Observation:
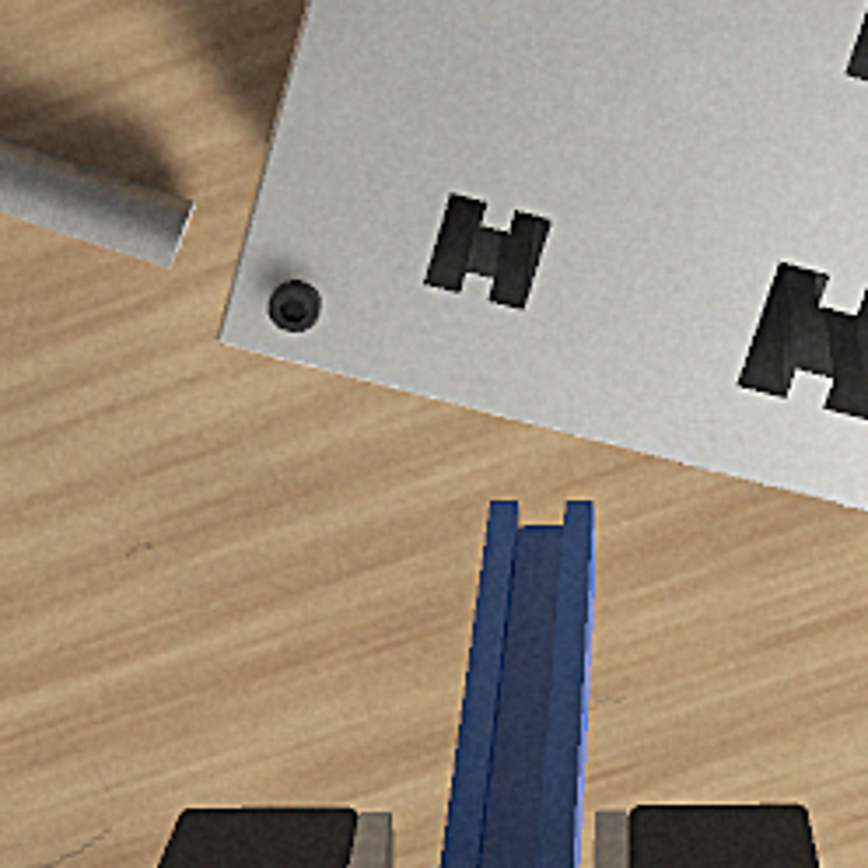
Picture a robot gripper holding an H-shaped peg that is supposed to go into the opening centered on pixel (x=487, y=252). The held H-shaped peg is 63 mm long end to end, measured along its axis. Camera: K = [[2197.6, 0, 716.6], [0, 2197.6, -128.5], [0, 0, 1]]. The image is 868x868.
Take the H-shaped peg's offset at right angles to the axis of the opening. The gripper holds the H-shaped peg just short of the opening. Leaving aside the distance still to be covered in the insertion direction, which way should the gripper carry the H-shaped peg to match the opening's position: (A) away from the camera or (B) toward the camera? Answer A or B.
B
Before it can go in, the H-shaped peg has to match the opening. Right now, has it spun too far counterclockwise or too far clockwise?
counterclockwise
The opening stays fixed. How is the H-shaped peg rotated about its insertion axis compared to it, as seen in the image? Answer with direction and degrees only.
counterclockwise 16 degrees
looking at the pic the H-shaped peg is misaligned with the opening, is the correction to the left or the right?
to the left
